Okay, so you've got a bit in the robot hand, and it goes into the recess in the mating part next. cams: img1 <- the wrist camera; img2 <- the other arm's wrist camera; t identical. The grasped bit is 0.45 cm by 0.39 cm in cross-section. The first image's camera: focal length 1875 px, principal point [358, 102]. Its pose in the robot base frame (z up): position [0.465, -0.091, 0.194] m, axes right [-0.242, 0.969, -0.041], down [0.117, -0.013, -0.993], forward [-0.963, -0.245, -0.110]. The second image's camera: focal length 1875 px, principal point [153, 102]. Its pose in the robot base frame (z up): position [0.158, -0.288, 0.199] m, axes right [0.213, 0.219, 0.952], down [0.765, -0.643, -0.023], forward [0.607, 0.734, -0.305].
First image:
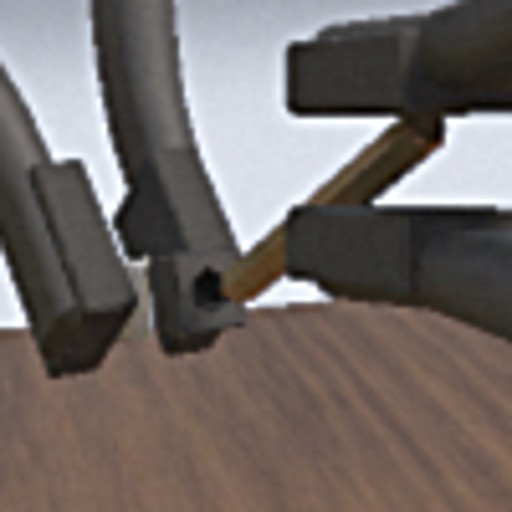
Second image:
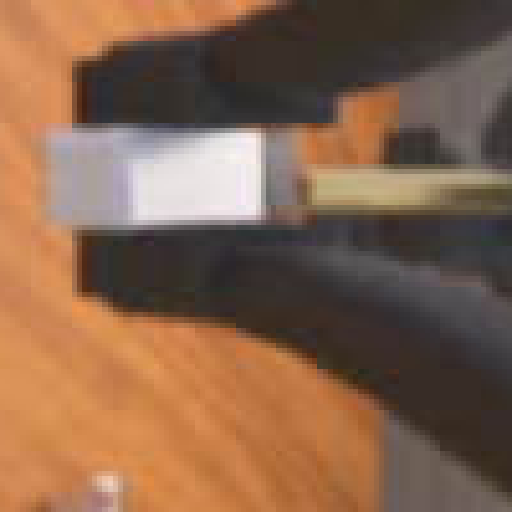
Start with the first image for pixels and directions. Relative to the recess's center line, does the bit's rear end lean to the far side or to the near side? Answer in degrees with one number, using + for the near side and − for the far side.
2
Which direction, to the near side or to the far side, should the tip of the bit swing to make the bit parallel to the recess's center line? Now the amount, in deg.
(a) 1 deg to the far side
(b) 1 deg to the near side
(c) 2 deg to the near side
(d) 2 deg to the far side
c
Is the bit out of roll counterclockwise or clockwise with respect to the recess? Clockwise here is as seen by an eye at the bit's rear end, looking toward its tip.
clockwise
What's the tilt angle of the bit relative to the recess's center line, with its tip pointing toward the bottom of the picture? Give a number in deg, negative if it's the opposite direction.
16
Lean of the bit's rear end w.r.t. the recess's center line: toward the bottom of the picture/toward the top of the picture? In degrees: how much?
16 deg up
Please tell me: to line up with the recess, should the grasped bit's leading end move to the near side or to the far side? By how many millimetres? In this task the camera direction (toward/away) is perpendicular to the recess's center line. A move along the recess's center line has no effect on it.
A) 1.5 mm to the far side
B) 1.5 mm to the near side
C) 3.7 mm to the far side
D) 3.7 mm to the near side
A
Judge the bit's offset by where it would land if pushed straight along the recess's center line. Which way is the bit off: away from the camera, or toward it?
toward
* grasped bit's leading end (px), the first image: [239, 286]
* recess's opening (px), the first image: [210, 290]
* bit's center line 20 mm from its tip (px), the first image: [323, 214]
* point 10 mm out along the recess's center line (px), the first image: [256, 284]
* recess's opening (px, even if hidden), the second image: [256, 175]
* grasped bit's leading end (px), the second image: [297, 190]
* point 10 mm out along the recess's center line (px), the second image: [301, 174]
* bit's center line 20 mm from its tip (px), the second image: [421, 191]
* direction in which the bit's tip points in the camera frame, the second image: [-0.73, -0.04, -0.68]
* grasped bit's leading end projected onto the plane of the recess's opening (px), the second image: [257, 191]
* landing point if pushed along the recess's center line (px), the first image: [198, 292]
